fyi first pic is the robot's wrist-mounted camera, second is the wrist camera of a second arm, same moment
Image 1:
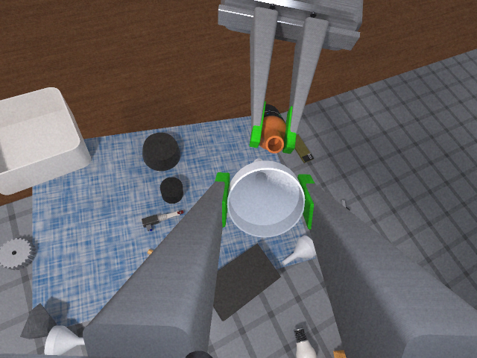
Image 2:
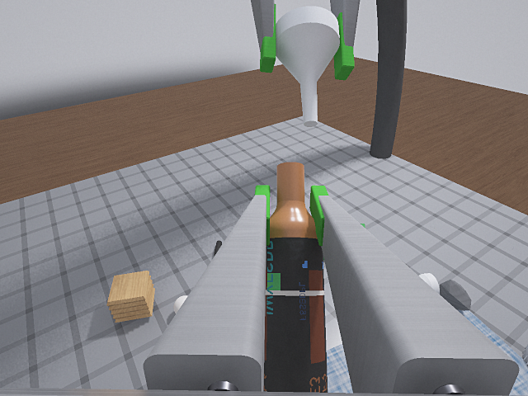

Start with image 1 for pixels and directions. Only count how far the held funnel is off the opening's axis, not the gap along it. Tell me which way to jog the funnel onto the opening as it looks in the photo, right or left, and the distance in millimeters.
Right, 13.3 millimeters

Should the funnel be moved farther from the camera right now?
No

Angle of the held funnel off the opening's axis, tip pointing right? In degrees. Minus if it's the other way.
-1
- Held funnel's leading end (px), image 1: (258, 163)
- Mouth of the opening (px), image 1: (274, 144)
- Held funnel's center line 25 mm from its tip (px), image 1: (261, 178)
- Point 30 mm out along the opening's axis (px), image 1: (278, 157)
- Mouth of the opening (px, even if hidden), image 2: (290, 166)
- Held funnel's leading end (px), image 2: (310, 124)
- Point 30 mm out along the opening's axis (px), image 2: (289, 110)
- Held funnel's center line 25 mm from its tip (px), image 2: (308, 81)
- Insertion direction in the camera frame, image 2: [-0.01, 0.97, -0.24]
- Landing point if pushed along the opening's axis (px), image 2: (311, 171)
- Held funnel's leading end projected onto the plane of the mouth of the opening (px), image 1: (257, 151)
